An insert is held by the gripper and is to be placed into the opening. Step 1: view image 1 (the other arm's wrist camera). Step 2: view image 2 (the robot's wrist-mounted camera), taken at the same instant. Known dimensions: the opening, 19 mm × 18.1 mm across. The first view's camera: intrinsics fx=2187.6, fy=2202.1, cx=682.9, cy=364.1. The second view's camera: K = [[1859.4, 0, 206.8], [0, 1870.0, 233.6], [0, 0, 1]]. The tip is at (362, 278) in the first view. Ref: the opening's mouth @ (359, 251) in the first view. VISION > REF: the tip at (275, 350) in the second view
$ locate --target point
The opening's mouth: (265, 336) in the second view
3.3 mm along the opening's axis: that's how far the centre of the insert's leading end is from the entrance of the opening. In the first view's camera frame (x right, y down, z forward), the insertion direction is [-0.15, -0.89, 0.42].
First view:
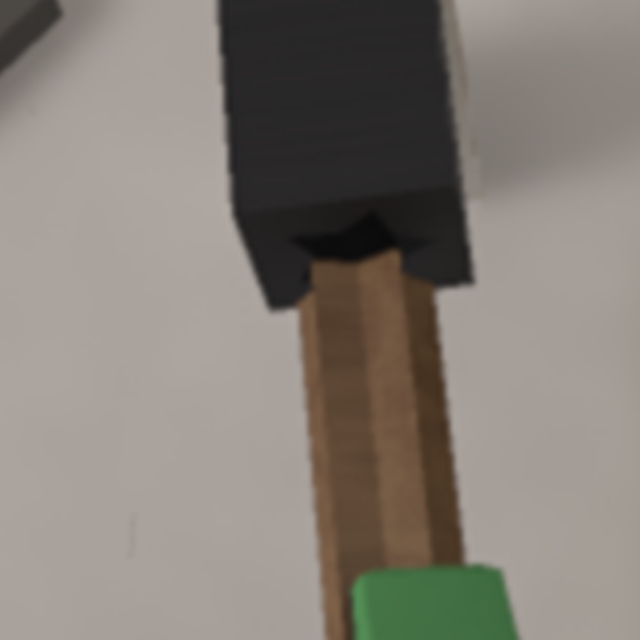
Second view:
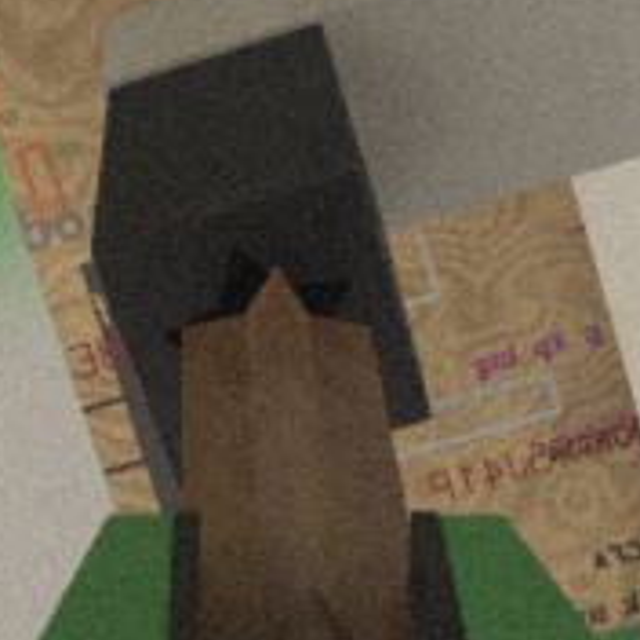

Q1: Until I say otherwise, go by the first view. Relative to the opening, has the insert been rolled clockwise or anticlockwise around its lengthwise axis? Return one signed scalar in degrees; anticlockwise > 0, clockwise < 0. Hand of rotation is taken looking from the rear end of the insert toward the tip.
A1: -18
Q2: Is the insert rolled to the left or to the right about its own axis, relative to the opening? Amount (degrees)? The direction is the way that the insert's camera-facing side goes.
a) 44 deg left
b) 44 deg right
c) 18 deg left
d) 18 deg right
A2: d
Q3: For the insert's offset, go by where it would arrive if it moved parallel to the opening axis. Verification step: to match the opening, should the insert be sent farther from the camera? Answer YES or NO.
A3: NO
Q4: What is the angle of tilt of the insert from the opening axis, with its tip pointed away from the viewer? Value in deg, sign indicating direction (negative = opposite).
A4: 0
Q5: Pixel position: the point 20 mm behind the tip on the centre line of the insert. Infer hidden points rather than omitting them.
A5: (377, 427)
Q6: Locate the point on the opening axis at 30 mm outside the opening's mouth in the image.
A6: (381, 476)
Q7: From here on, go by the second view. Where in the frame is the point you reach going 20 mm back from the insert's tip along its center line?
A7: (286, 459)
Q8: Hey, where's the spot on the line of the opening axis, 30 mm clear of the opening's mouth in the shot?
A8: (280, 504)
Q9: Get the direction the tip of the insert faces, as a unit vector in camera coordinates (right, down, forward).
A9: [-0.01, -0.39, 0.92]
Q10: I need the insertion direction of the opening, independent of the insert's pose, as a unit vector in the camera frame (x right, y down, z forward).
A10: [-0.01, -0.39, 0.92]
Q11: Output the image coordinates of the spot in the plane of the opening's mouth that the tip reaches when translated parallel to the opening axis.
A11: (273, 334)
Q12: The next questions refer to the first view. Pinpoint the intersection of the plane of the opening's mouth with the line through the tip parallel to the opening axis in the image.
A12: (359, 254)
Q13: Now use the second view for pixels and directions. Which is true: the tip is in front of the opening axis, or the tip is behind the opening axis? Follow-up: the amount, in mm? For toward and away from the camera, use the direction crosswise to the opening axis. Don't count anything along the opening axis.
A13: In front, 0.2 mm
